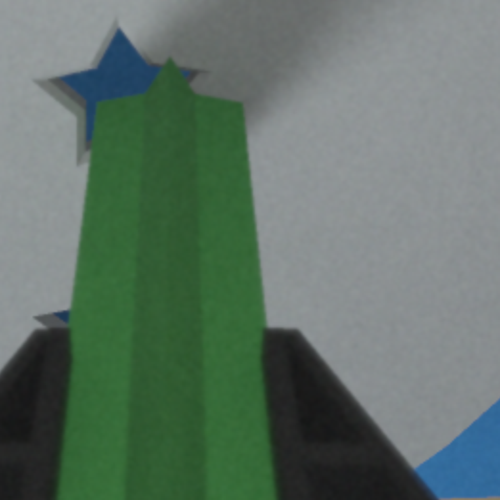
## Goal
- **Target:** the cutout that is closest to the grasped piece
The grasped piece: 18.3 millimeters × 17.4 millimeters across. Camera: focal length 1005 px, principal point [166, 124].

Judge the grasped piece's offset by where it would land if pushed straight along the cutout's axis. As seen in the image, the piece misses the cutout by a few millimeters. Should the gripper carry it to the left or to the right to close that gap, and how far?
To the left, 6 mm
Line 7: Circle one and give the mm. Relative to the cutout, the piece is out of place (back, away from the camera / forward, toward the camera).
Back, away from the camera, 2 mm
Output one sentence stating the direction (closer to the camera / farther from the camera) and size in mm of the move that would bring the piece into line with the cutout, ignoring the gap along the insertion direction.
Move it 2 mm closer to the camera.
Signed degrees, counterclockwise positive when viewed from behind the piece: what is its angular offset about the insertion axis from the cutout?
-3
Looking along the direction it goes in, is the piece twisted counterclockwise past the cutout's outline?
No.
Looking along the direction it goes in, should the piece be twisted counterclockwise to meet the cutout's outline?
Yes.
